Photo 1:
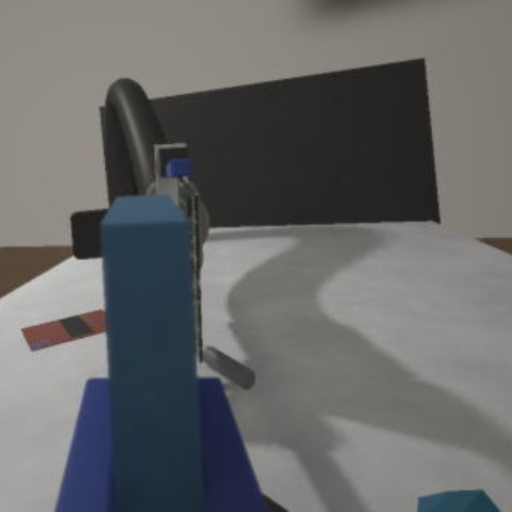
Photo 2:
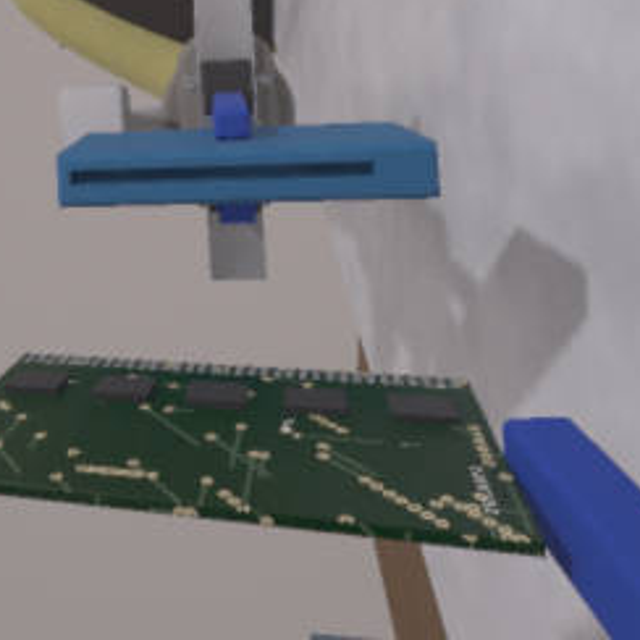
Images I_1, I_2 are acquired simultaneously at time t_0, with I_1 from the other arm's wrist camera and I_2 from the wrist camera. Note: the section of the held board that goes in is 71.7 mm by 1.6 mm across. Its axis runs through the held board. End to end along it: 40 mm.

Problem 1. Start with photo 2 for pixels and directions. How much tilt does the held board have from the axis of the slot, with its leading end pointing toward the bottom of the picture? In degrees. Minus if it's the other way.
3

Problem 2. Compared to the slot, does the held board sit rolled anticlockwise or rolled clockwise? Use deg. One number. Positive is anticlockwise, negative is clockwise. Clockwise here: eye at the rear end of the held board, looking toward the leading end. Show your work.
Across its leading end, its midline runs from (34, 357) to (457, 383)
Matched to the slot, that would run from (34, 357) to (457, 383)
So it's rolled about 0°
=> 0

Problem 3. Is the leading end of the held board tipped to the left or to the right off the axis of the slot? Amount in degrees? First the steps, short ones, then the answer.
Leading end at (229, 369)
30 mm back along its center line: (198, 461)
If it were straight, that would be at (233, 479)
The difference has a component of 34.6 px to the left
At about 8.2 px/mm, that's 34.6 / 8.2 = 4.2 mm
Its rear end leans asin(4.2 / 30) = 8° that way, so its leading end points to the right
=> right, 8°

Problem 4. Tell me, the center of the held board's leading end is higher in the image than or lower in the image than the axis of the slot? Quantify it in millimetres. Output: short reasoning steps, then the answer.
Leading end at (229, 369), slot at (218, 173)
Gap along the axis ≈ 57.3 mm
Pushed straight in, it lands at (226, 263)
Its miss has a component of 89.5 px toward the bottom of the picture
Scale that way ≈ 4.16 px/mm
Offset = 89.5 / 4.16 = 21.5 mm
=> lower, 21.5 mm

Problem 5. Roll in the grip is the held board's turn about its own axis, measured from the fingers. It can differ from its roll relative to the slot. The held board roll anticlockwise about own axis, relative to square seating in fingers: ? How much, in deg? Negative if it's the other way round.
-1

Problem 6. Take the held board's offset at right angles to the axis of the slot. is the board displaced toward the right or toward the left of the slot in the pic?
toward the right

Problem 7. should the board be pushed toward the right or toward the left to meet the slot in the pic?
toward the left
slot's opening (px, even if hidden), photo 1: (147, 348)
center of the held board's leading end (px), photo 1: (198, 281)
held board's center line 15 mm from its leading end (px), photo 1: (191, 266)
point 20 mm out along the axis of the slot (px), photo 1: (146, 318)
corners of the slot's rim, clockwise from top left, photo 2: (70, 171), (374, 161), (375, 176), (70, 185)
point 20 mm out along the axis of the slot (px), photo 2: (218, 190)
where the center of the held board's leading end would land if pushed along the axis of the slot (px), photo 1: (230, 348)

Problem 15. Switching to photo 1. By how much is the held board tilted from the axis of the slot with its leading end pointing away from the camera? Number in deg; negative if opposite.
8
